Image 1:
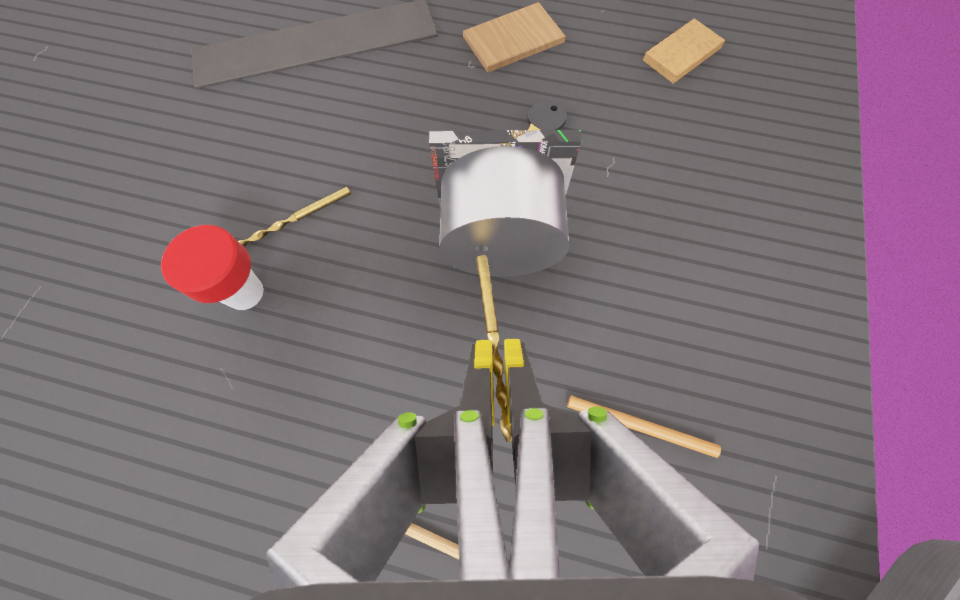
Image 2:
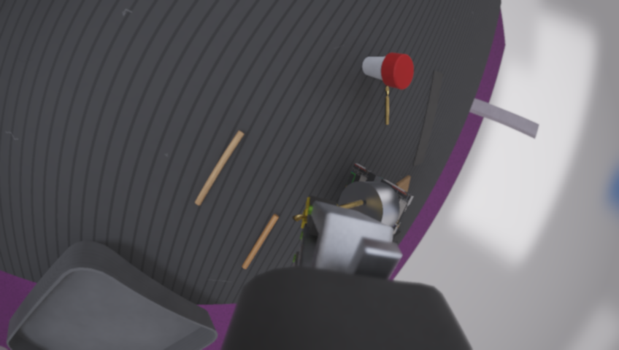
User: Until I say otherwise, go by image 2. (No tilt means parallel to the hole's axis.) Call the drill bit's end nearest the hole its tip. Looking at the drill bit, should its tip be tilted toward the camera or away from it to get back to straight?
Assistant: away

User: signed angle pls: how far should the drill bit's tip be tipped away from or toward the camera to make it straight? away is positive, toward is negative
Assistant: +4°

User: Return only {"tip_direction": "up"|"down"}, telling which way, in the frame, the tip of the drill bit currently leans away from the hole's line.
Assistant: {"tip_direction": "up"}

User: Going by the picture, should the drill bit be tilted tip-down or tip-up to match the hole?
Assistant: tip-down
